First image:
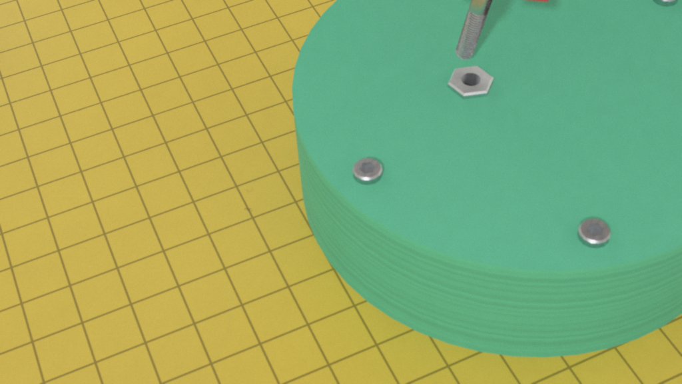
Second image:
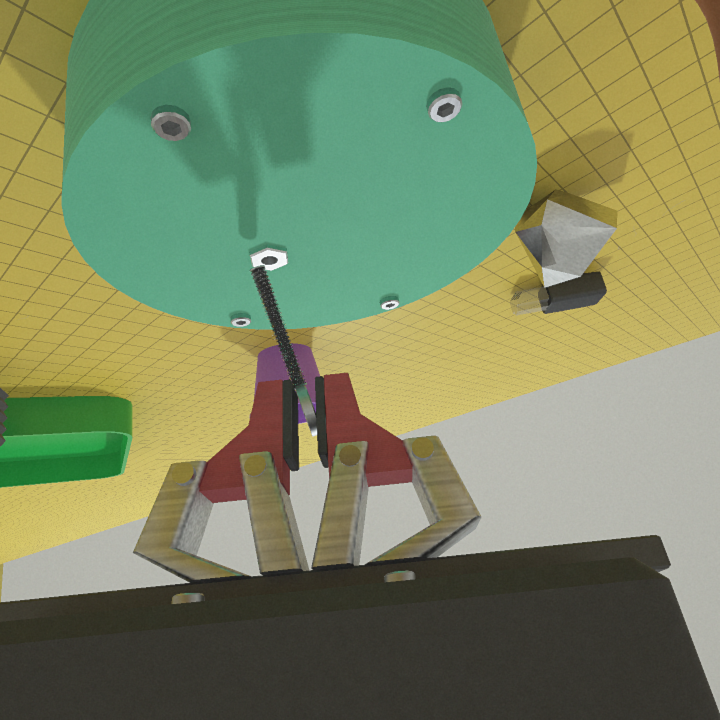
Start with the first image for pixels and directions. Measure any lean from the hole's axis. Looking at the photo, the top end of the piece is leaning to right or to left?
right

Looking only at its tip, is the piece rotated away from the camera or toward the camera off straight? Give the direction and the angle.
Away from the camera, 24°

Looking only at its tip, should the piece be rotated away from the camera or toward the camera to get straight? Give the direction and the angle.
Toward the camera, 24°

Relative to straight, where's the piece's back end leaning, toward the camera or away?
It's leaning toward the camera.

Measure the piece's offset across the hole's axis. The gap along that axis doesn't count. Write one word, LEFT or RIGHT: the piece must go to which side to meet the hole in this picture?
RIGHT

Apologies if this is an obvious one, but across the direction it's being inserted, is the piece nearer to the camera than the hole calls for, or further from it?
further
